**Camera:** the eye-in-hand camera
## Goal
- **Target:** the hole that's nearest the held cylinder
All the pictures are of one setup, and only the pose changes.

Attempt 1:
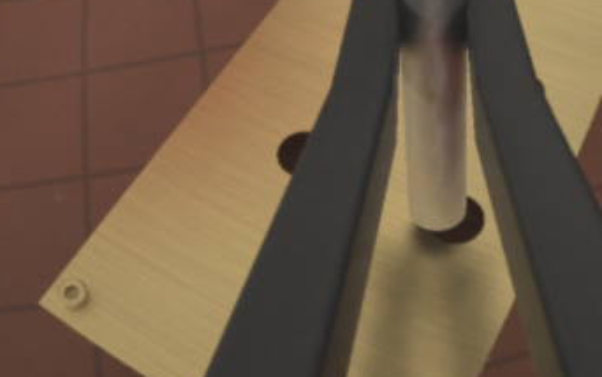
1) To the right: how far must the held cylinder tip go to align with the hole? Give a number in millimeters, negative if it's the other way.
4

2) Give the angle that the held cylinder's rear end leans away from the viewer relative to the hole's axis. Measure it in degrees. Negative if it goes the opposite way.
13

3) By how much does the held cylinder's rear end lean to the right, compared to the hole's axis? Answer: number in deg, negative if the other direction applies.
-2

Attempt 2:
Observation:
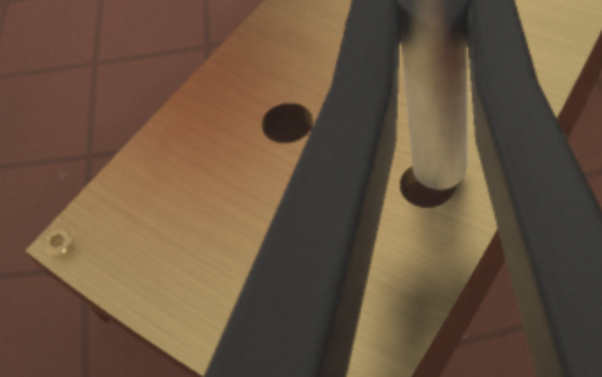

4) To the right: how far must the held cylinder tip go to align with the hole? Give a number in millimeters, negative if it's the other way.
-3

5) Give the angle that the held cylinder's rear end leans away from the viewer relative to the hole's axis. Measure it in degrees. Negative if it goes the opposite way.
-5

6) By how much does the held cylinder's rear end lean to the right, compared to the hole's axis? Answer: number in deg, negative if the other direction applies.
-1

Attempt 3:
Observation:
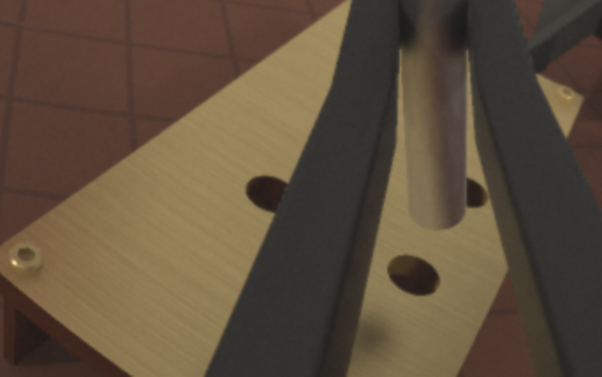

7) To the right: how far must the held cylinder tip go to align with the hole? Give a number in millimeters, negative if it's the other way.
1

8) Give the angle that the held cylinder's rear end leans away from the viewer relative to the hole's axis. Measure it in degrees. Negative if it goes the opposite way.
-14

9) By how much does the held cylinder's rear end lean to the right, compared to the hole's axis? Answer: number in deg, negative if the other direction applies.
-17
